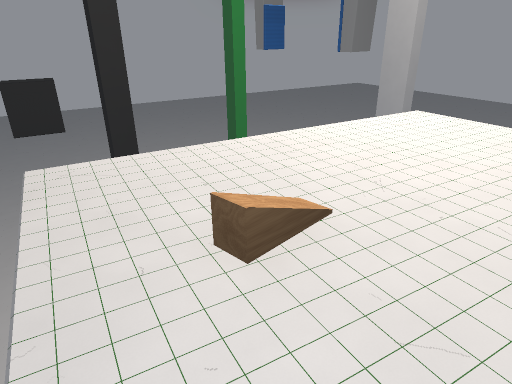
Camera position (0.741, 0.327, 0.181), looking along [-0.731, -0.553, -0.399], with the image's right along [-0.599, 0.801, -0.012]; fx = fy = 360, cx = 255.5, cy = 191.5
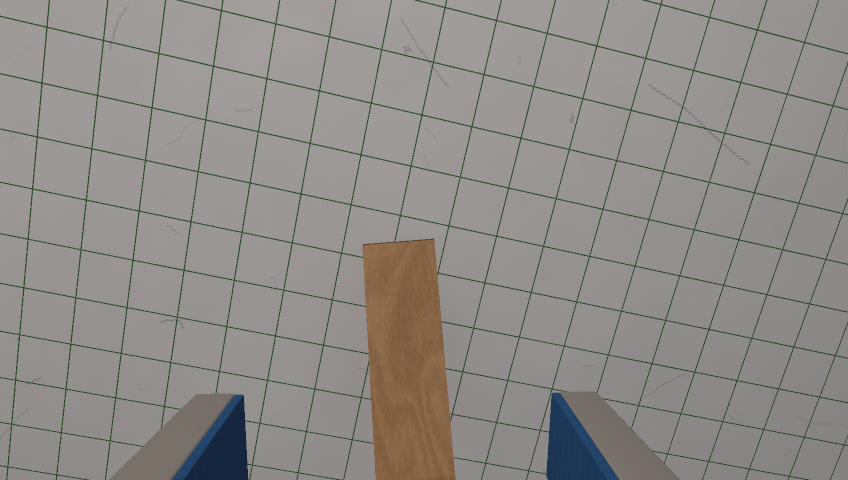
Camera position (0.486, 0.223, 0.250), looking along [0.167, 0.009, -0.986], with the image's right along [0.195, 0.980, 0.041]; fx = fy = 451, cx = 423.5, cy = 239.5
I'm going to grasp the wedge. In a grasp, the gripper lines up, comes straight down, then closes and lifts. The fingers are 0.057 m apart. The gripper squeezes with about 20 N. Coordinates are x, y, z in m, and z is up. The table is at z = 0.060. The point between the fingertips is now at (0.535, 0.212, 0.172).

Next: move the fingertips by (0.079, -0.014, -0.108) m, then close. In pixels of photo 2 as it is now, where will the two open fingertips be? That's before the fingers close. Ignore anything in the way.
(343, 457) and (469, 456)

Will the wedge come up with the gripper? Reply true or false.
false
